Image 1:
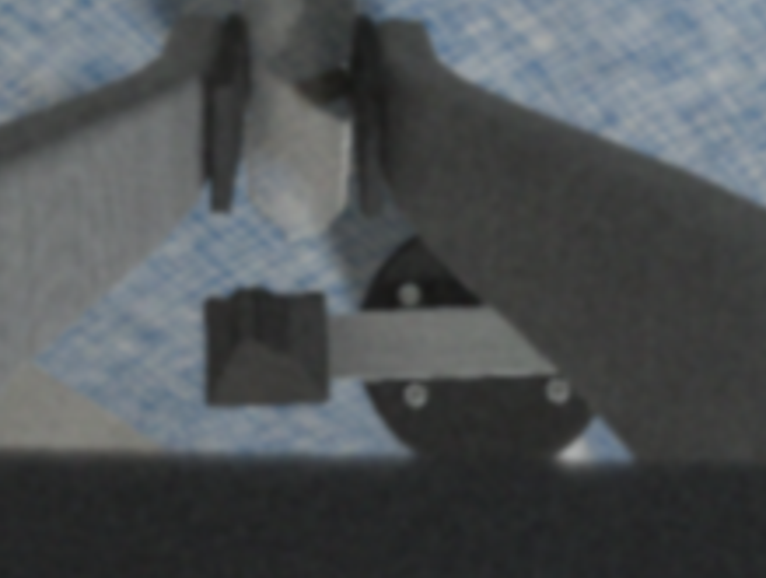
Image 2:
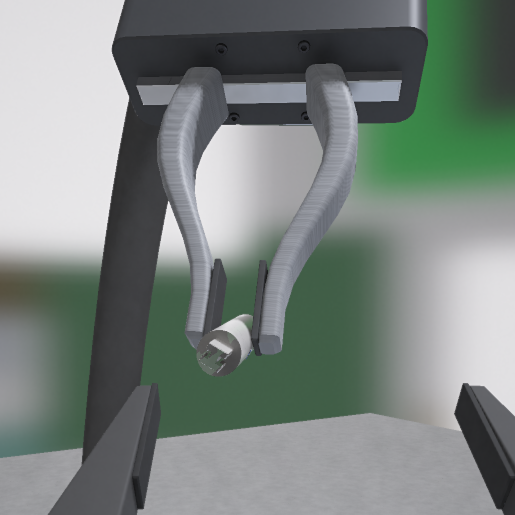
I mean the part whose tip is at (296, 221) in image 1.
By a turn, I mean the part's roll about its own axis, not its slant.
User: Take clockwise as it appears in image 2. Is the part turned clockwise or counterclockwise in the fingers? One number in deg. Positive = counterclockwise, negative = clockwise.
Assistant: -28

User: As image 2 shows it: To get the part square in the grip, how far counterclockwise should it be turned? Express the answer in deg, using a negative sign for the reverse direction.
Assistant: 28

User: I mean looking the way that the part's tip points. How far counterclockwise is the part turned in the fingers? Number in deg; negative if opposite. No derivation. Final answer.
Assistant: 28

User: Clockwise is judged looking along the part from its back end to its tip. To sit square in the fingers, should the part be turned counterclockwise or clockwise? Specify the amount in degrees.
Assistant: 28° clockwise
